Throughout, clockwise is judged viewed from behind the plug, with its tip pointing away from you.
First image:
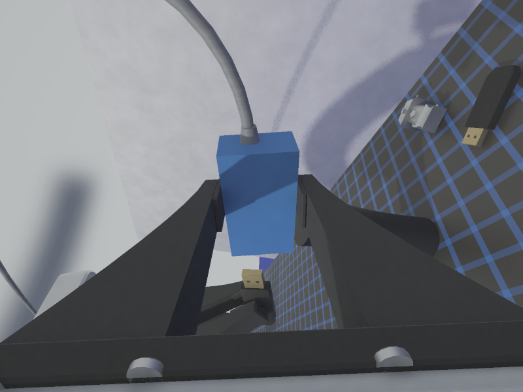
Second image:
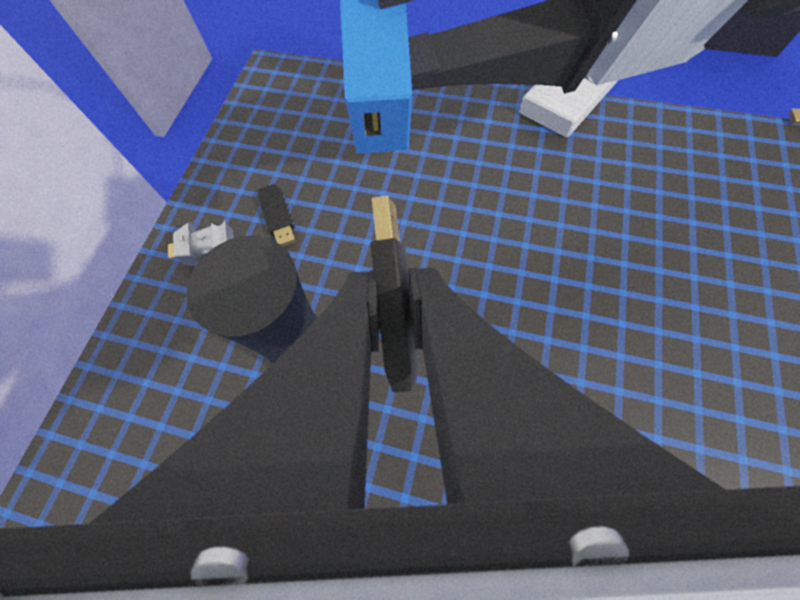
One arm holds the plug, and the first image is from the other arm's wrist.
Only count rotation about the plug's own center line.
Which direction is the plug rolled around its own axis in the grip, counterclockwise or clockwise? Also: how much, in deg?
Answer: counterclockwise, 10.4°
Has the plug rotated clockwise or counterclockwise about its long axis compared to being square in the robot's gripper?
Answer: counterclockwise
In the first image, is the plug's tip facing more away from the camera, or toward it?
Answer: toward
